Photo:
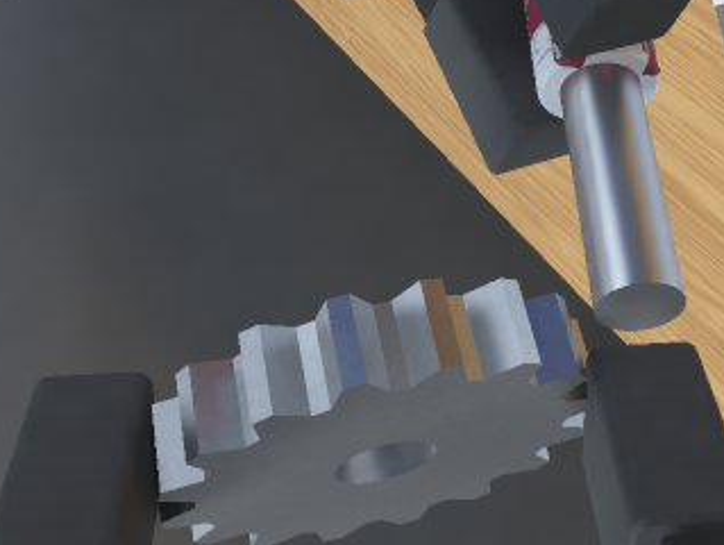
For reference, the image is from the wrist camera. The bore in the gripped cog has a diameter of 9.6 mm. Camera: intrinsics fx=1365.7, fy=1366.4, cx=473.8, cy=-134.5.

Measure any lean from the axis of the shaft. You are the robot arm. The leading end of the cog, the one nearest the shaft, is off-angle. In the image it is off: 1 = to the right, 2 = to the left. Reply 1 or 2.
2
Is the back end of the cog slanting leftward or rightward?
It slants rightward.
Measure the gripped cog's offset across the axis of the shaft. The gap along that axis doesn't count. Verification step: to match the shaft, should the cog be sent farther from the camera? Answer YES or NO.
YES
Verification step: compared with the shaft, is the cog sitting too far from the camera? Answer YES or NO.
NO
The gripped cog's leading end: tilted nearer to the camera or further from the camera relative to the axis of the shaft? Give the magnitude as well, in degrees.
nearer, 7.7 degrees
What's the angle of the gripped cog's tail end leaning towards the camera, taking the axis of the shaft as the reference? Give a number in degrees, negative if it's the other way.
-7.7
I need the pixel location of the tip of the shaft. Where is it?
(640, 307)
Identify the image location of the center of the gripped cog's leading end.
(369, 381)
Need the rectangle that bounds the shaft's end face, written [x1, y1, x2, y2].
[594, 282, 686, 331]
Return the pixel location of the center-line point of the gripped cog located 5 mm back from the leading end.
(379, 433)
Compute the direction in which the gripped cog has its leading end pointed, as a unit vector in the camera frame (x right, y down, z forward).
[-0.25, -0.74, 0.63]
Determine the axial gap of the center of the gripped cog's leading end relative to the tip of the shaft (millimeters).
5.7 mm
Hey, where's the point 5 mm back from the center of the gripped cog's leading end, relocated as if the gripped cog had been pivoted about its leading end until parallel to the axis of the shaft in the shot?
(370, 432)
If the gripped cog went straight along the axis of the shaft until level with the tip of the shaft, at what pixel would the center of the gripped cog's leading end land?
(367, 326)
